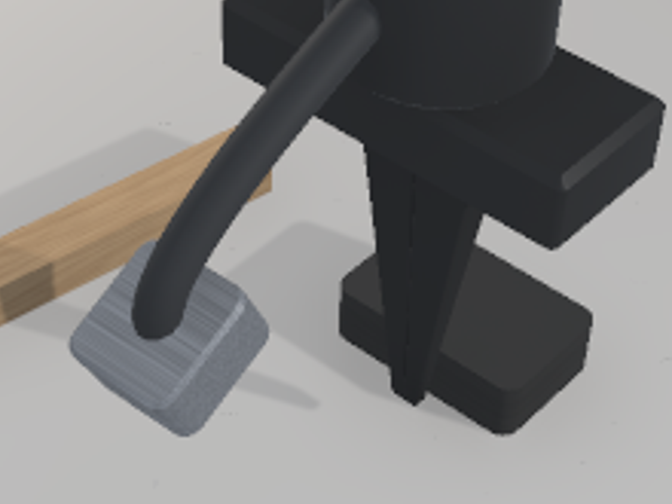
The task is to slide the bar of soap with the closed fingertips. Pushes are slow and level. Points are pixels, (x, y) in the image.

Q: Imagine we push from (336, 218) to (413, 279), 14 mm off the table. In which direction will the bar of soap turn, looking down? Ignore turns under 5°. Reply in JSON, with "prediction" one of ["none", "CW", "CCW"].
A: {"prediction": "none"}
